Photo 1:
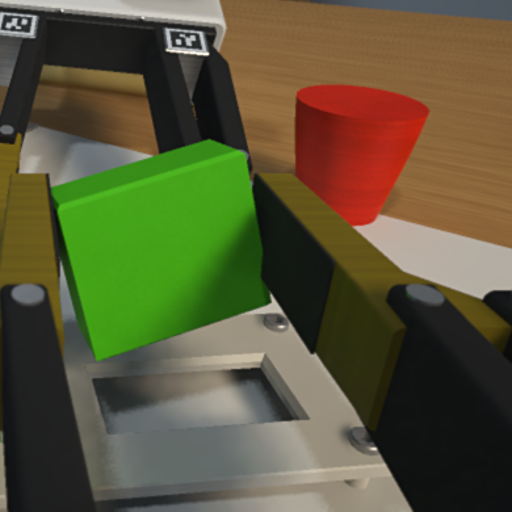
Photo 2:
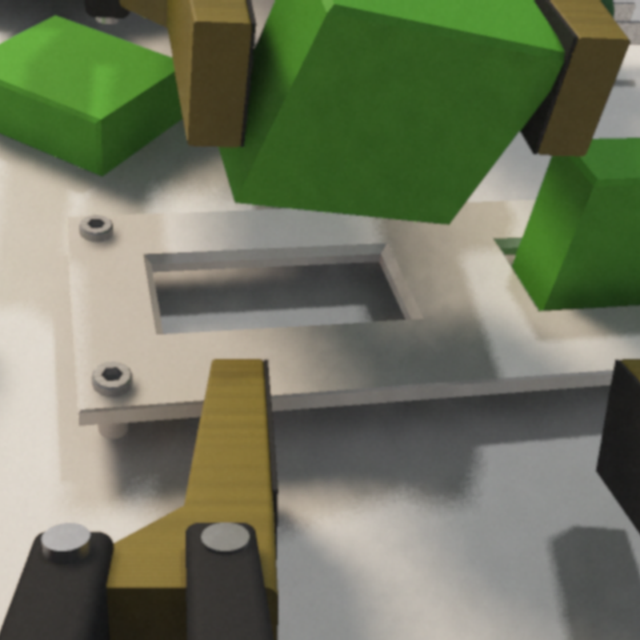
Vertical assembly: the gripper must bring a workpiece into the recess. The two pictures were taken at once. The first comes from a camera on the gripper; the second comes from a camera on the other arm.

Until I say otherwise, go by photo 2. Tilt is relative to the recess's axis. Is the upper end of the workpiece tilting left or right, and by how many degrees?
Right, 17 degrees

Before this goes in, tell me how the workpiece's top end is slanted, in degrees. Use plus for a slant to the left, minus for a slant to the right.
-17°

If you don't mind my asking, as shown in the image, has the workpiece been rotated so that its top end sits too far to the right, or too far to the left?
Its top end sits 17° too far to the right.

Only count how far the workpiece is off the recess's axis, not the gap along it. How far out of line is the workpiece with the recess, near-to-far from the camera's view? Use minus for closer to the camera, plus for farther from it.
+2.0 mm

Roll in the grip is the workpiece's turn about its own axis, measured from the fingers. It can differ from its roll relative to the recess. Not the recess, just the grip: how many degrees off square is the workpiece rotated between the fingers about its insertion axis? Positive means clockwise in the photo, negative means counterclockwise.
-9°

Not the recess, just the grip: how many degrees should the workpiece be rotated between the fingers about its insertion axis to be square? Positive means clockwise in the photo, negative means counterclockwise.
9°

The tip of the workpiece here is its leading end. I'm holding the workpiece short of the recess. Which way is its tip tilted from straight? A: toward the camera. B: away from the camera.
B

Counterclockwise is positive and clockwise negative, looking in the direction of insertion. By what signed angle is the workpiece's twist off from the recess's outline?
+5°

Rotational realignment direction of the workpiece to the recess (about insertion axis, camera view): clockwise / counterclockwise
clockwise

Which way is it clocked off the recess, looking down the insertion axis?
Counterclockwise

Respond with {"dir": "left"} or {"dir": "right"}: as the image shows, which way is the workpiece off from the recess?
{"dir": "right"}

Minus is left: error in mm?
6.2 mm
